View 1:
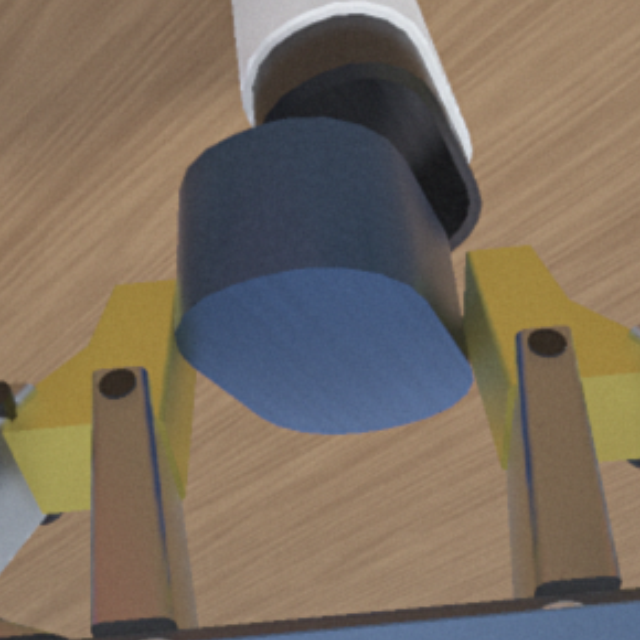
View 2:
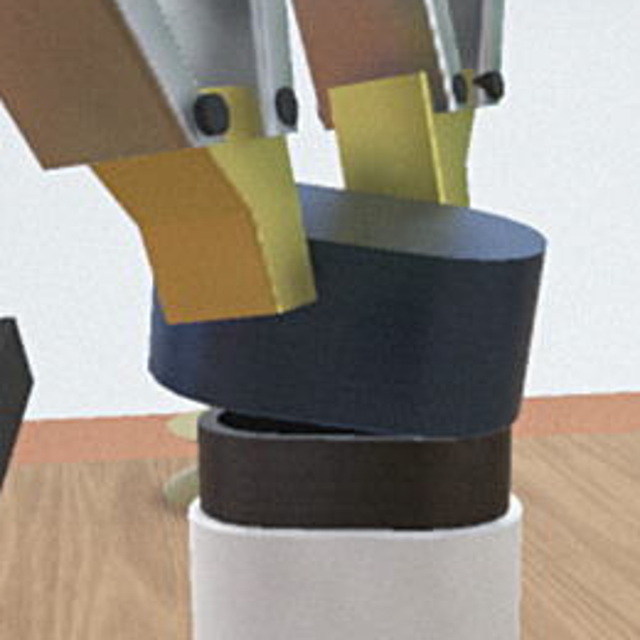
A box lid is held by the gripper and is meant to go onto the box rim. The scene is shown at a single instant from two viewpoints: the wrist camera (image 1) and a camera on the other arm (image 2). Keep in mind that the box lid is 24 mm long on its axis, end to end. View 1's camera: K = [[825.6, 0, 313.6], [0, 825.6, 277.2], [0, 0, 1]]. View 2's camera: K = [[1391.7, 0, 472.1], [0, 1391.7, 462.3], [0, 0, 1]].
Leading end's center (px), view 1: [322, 229]
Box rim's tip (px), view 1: [376, 182]
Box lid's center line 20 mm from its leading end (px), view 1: [332, 340]
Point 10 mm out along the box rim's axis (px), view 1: [387, 224]
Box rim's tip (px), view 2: [356, 416]
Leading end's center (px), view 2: [337, 384]
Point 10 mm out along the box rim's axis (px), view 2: [355, 351]
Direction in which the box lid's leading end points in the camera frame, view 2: [-0.14, 0.92, 0.36]
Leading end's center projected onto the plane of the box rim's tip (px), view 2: [338, 431]
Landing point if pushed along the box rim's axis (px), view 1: [317, 200]

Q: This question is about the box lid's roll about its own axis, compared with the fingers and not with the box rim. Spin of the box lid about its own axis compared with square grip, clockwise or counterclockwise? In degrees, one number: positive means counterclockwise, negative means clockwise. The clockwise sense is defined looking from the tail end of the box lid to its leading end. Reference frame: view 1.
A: 21

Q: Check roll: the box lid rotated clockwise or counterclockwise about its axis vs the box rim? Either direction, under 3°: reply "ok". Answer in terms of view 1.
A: ok

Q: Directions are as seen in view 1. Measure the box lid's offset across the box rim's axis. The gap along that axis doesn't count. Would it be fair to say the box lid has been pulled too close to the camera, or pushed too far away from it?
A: pushed

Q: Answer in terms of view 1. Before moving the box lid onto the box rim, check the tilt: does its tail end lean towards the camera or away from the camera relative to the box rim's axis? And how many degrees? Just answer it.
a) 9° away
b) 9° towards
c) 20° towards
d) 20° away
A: a
